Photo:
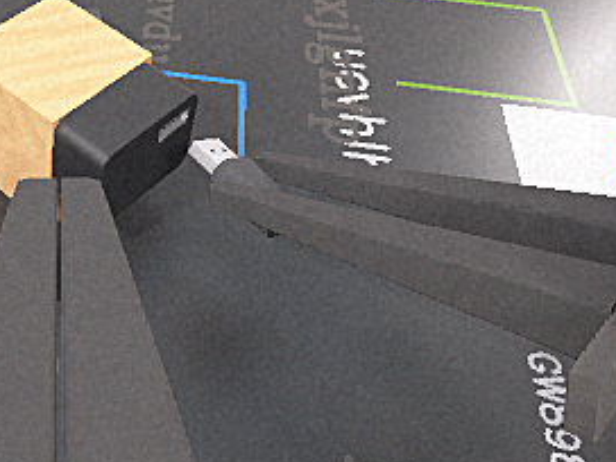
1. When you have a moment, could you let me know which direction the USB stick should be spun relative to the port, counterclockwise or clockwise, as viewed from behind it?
Counterclockwise

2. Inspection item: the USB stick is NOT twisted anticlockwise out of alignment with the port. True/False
True

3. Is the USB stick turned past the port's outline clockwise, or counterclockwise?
clockwise

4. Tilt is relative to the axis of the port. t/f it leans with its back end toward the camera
true

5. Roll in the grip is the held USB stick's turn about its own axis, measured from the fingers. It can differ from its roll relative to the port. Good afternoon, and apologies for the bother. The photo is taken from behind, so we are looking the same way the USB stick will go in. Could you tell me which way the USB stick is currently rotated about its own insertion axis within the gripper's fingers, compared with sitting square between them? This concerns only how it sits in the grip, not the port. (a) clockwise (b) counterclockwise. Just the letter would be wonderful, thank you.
a

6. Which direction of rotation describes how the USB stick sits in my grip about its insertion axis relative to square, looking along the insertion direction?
Clockwise

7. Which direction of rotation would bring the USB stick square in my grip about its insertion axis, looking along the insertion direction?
Counterclockwise

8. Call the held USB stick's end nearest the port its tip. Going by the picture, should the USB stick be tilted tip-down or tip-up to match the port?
tip-down

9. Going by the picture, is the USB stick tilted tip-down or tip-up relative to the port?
tip-up
